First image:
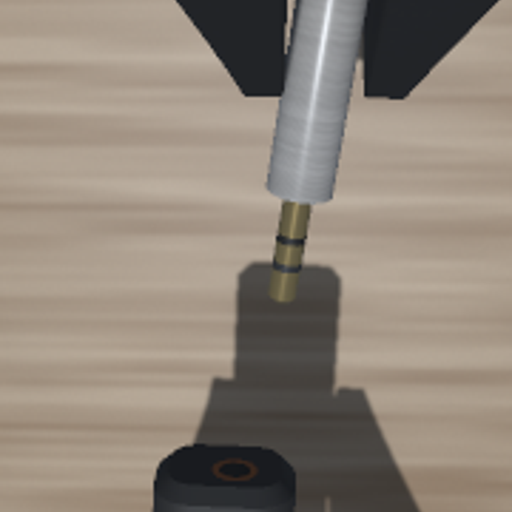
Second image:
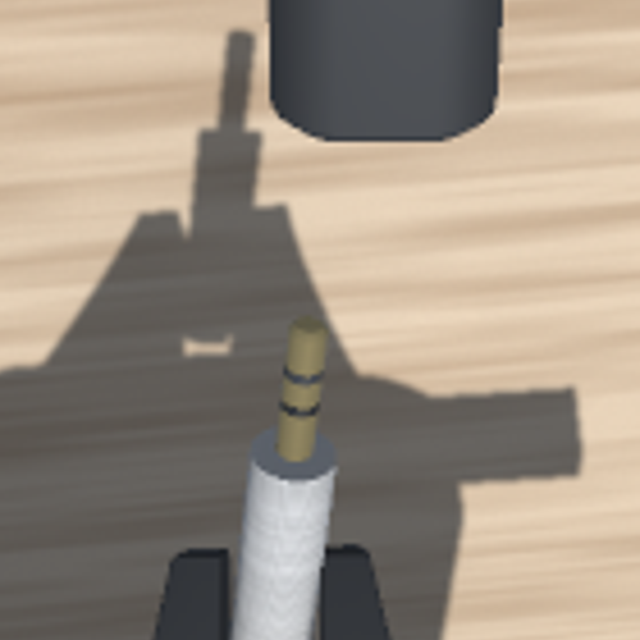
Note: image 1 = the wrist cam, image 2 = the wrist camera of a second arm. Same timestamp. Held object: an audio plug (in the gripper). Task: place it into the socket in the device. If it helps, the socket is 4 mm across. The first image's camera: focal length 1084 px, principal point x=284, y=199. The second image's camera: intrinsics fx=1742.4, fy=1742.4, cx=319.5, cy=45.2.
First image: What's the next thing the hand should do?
Tilt the audio plug's back end 6° to the left and 7° away from the viewer, pivoting on its leading end. Shift the audio plug 5 mm to the left. Then slide it straight in.
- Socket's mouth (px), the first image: x=235, y=470
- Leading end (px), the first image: x=281, y=298
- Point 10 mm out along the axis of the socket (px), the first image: x=238, y=396
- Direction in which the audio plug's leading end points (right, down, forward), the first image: [-0.15, 0.93, 0.34]
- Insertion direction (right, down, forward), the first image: [-0.05, 0.97, 0.23]
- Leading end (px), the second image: x=309, y=324
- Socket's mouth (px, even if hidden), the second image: x=367, y=110
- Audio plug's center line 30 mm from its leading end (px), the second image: x=277, y=588
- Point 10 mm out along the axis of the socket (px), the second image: x=366, y=209
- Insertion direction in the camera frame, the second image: [0.00, -0.84, -0.54]
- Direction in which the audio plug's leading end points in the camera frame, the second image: [0.10, -0.90, -0.43]
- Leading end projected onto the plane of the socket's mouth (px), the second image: x=308, y=107
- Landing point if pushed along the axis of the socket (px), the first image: x=272, y=470
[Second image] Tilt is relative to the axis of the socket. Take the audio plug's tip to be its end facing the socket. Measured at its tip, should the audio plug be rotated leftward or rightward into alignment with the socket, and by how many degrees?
Leftward, 6°
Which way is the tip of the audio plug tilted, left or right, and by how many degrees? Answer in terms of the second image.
Right, 6 degrees
